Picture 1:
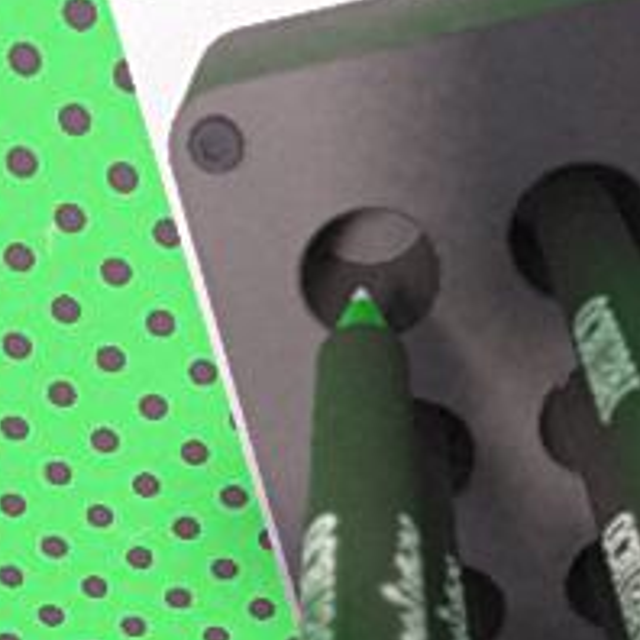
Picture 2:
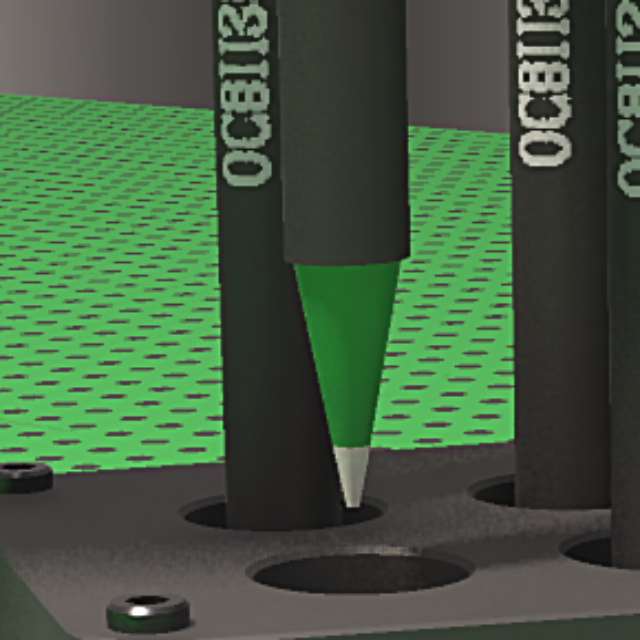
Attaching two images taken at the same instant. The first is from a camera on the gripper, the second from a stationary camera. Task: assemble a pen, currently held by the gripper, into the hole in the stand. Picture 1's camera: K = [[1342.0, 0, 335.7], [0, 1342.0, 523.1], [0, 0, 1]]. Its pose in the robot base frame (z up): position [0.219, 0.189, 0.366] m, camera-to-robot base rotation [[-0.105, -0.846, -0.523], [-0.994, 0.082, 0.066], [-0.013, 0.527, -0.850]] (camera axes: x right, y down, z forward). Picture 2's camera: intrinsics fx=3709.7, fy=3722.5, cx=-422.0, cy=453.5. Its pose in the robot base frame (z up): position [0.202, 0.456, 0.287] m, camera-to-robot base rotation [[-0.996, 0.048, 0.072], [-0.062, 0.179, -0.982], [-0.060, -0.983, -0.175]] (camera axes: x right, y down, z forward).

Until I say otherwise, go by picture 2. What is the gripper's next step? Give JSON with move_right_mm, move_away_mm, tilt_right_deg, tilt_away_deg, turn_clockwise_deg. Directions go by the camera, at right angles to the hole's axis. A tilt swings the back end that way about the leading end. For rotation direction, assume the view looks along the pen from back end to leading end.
{"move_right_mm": 0.4, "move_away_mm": 0.9, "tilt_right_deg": 0, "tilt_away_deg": 0, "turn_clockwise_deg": 0}
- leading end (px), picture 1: (361, 292)
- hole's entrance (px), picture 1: (370, 279)
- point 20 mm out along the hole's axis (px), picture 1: (371, 356)
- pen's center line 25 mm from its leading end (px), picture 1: (362, 399)
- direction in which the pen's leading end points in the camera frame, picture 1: [0.01, -0.53, 0.85]
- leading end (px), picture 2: (353, 506)
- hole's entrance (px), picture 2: (360, 569)
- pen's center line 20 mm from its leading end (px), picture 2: (346, 226)
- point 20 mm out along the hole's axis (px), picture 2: (353, 292)
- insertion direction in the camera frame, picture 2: [0.06, 0.98, 0.17]
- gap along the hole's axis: 4.8 mm
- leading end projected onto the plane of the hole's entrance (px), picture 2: (354, 572)
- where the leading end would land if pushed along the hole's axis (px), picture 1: (361, 275)
